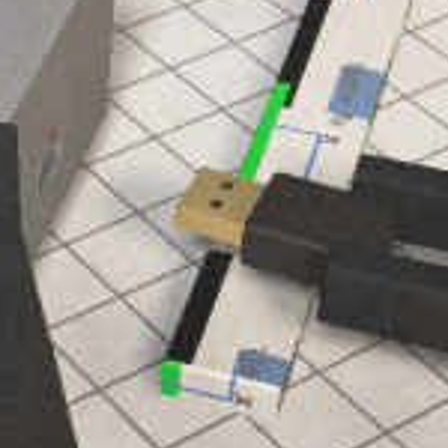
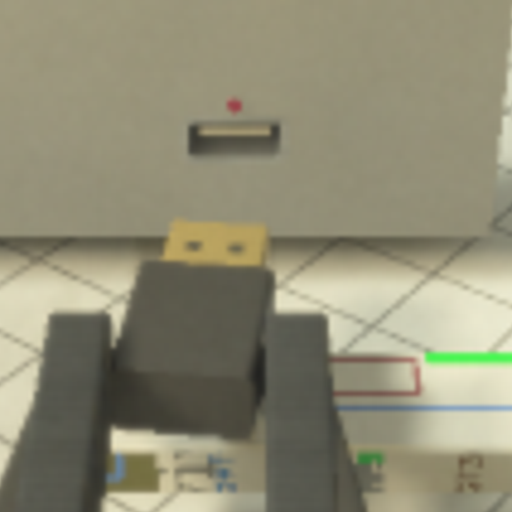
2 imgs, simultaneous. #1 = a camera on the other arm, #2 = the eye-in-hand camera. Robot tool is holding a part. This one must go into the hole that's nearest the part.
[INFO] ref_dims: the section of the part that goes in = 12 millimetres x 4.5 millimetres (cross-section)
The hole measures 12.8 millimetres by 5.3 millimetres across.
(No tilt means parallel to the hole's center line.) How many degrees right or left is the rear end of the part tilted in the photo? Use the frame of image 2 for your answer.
6° left.

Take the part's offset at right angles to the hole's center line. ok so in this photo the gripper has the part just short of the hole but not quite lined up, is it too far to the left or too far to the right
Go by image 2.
too far to the left
